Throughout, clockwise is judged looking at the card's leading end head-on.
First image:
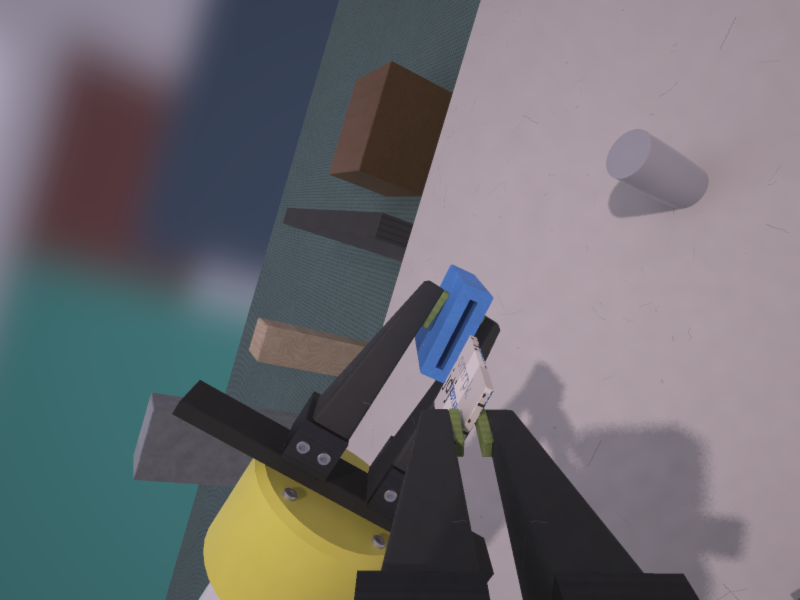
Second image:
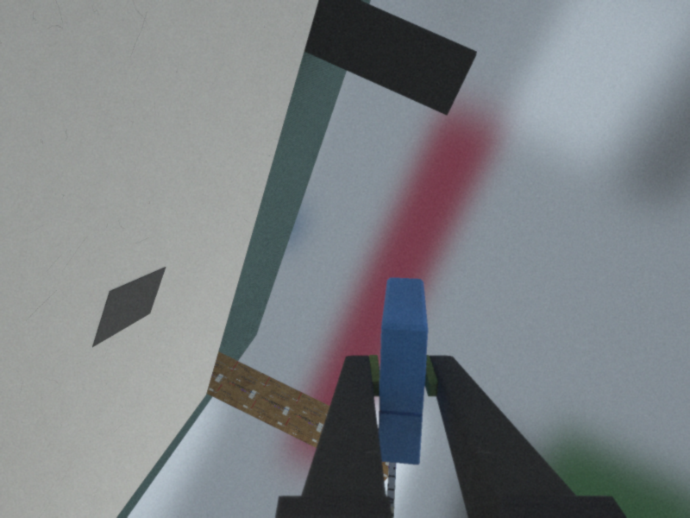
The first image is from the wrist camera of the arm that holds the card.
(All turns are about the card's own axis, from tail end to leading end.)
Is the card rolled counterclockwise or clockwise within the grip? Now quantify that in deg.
counterclockwise, 25°
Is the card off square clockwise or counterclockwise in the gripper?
counterclockwise
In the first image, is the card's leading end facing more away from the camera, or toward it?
away
